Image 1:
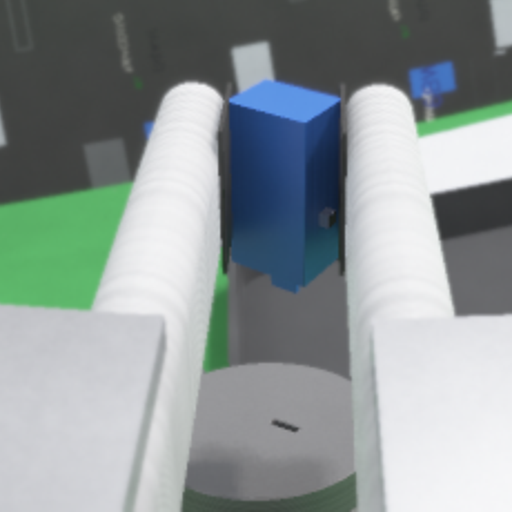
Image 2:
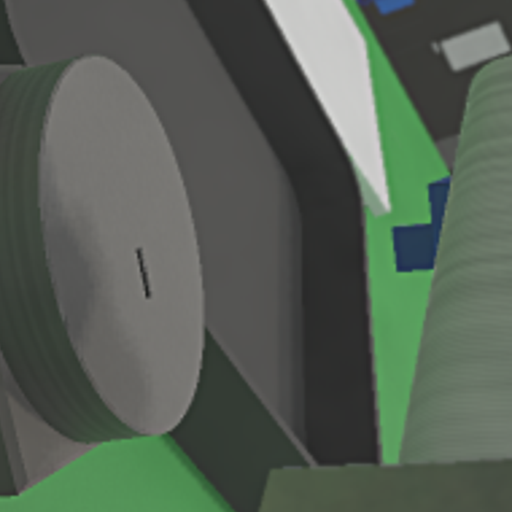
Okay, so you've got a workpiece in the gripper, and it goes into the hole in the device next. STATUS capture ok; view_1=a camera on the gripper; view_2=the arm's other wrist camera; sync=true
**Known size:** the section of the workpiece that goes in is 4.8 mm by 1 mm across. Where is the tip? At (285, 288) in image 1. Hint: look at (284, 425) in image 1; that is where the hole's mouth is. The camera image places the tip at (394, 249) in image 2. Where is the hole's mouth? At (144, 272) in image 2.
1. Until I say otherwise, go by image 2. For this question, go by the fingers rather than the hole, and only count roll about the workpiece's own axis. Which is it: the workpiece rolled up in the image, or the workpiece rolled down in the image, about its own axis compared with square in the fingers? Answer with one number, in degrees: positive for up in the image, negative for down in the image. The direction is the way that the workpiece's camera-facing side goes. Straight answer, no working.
32

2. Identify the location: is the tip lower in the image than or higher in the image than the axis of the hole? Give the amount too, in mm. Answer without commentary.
2.2 mm lower

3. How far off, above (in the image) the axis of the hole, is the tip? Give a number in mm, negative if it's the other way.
-2.2

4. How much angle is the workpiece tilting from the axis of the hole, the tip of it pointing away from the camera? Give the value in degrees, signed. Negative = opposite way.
3

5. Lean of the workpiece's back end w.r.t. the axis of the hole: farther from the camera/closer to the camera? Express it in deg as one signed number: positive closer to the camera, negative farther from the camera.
3
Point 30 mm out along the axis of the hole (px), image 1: (275, 274)
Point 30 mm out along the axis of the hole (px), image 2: (407, 225)
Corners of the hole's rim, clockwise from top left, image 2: (136, 249), (141, 248), (151, 295), (146, 297)
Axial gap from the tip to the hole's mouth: 28.3 mm
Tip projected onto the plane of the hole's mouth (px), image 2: (146, 292)
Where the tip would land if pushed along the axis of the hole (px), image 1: (293, 430)
